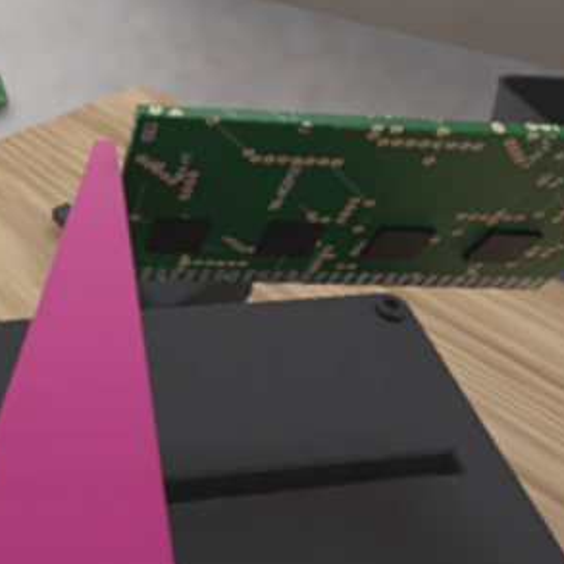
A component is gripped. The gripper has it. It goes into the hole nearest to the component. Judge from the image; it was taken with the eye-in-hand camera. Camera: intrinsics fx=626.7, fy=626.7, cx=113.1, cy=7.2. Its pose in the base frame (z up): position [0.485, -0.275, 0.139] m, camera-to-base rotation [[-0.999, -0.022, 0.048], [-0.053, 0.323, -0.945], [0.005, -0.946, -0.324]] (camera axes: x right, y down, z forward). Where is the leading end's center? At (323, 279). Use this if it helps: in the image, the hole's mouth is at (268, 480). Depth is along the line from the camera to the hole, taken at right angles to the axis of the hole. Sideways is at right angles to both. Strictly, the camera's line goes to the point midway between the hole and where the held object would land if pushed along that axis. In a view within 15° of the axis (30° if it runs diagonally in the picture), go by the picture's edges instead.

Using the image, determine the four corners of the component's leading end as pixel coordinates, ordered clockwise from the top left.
(107, 268), (522, 279), (528, 290), (107, 280)
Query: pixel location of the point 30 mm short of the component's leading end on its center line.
(419, 157)
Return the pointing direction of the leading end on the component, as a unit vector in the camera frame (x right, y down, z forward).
[-0.12, 0.73, 0.67]
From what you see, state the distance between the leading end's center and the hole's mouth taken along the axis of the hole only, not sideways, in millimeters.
40.2 mm
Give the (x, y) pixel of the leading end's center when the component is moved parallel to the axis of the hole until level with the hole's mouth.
(287, 457)
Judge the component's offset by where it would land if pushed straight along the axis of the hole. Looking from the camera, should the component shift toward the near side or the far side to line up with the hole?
Near side
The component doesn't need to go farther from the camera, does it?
No, it doesn't.
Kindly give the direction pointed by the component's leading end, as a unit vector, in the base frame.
[0.14, -0.39, -0.91]
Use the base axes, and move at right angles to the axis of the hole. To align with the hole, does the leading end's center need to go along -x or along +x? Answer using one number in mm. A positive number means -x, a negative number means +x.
-3.8
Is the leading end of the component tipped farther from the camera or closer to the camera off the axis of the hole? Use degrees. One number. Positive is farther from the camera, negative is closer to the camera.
+14.5
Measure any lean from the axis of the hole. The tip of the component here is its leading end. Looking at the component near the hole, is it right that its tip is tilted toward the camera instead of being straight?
No
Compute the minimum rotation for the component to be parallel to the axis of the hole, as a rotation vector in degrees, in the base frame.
[18, 7, 0]
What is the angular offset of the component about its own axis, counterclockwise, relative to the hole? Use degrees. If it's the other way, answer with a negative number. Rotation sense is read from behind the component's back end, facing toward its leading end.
-2.8
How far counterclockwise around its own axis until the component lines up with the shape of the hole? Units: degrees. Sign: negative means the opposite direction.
+2.8
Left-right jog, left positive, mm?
2.2 mm
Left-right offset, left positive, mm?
-2.2 mm
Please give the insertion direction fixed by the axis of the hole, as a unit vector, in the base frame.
[0.01, -0.09, -1.00]
